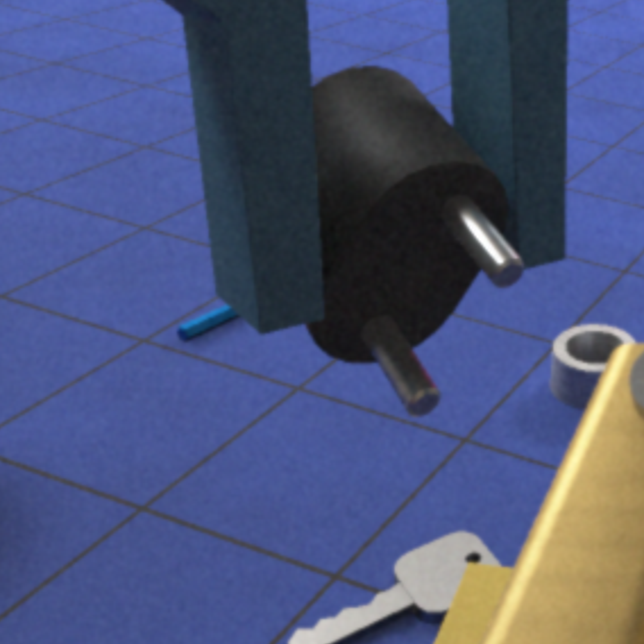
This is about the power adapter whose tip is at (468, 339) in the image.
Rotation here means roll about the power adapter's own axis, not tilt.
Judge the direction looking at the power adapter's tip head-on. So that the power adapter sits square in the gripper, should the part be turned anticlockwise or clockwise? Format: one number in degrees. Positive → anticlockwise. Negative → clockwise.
+28
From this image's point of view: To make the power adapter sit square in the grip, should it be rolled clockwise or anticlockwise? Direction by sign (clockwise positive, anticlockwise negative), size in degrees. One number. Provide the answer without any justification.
-28
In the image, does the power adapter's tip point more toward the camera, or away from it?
toward
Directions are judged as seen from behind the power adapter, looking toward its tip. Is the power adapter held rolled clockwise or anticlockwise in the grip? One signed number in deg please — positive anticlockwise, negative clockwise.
+28
